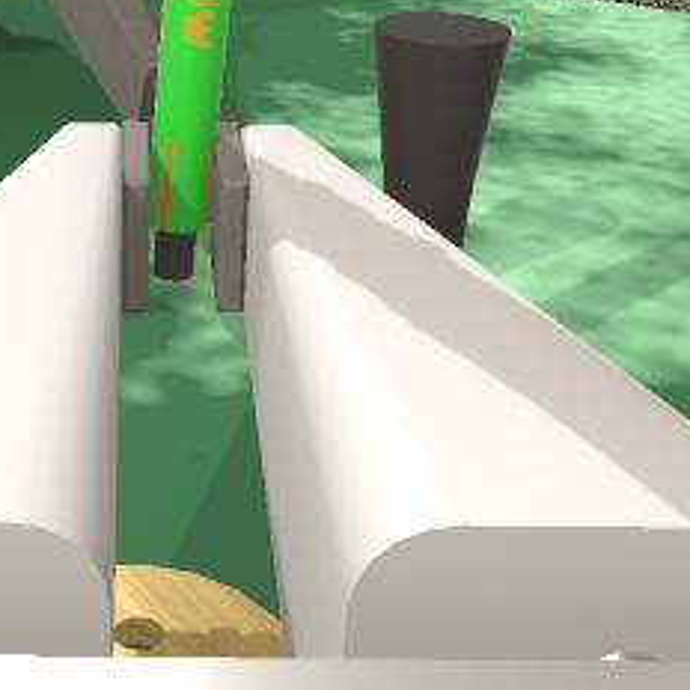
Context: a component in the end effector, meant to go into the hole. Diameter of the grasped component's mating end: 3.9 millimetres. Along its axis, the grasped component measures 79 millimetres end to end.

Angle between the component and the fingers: 93 degrees
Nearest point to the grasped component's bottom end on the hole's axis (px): [142, 395]
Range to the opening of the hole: 13.0 cm
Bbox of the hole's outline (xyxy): [113, 617, 164, 650]
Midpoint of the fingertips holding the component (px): [179, 182]
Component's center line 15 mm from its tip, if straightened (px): [175, 125]
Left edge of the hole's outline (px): [113, 632]
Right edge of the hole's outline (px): [164, 634]
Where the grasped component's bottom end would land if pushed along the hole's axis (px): [167, 482]
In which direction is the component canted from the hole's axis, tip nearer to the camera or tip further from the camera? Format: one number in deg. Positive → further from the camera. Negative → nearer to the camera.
0
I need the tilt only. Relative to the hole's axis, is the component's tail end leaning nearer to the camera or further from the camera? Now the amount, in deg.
0 degrees
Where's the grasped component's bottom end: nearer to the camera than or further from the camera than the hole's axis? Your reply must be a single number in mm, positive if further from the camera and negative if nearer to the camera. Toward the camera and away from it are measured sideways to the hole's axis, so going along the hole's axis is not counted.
24.0
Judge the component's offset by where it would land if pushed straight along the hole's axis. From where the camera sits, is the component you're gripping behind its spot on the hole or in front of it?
Behind
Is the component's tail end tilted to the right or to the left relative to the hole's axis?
Right
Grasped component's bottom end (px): [172, 273]
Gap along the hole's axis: 23.4 mm
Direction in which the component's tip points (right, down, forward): [-0.08, 0.93, 0.36]
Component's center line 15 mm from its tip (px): [185, 125]
